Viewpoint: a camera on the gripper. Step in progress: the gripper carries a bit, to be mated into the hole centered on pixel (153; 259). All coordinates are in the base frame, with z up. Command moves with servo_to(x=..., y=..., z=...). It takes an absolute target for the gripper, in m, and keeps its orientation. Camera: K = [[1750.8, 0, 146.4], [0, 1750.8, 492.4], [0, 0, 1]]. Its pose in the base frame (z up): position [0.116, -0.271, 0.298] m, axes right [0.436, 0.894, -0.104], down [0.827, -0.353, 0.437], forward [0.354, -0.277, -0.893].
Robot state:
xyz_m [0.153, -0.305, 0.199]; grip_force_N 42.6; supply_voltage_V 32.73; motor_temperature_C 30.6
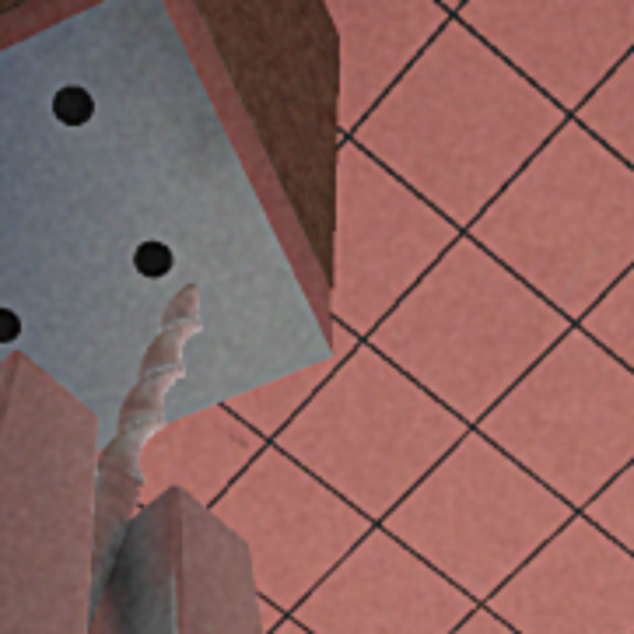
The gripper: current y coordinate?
-0.305 m
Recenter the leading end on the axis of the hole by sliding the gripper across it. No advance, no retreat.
servo_to(x=0.155, y=-0.311, z=0.199)
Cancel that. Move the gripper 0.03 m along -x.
servo_to(x=0.123, y=-0.305, z=0.199)
